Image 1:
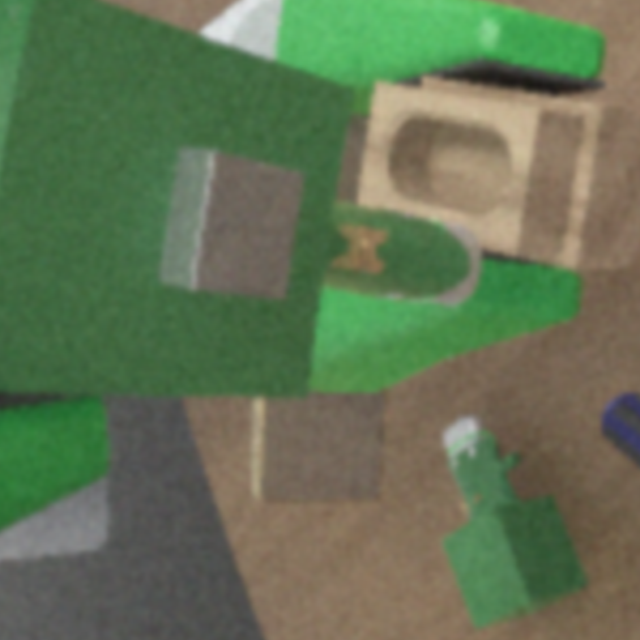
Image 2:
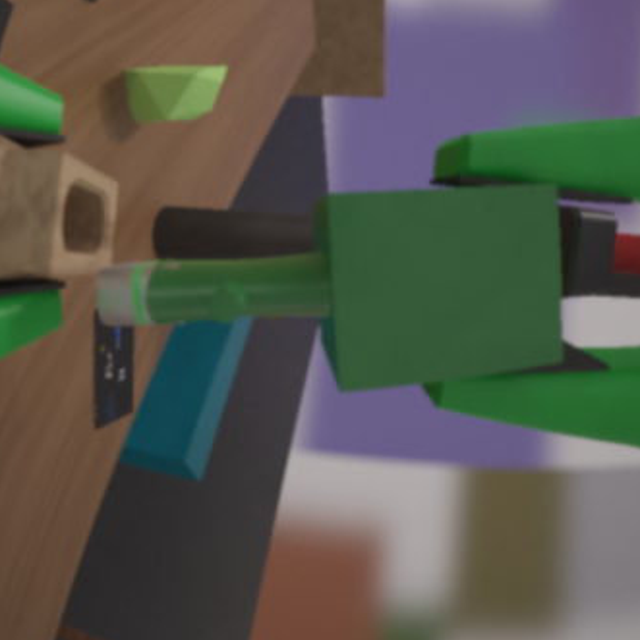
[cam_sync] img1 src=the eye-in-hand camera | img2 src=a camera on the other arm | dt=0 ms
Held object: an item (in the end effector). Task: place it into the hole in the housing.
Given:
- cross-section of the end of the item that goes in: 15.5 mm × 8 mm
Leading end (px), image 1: x=422, y=260
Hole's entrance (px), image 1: x=441, y=164
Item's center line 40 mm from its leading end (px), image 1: x=115, y=206
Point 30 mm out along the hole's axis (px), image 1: x=230, y=147
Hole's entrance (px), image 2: x=88, y=221
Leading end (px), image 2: x=113, y=292
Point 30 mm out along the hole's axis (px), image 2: x=296, y=237
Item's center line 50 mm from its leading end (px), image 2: x=453, y=272
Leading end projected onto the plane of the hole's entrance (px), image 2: x=89, y=290
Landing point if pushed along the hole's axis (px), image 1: x=445, y=259

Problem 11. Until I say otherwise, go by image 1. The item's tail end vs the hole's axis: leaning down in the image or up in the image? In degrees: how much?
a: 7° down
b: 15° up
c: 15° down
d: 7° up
d

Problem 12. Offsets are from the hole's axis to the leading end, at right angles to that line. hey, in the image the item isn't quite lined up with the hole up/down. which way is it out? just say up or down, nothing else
down

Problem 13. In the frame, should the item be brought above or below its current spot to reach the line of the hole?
Above

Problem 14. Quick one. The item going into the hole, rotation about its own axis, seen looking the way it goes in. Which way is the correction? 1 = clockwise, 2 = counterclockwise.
1

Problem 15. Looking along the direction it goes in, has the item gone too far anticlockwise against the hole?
Yes

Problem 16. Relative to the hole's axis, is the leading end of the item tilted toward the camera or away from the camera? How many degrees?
Away, 2°

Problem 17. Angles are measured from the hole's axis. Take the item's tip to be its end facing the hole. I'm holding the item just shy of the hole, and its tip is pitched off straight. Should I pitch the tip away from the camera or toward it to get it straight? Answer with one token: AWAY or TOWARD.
TOWARD
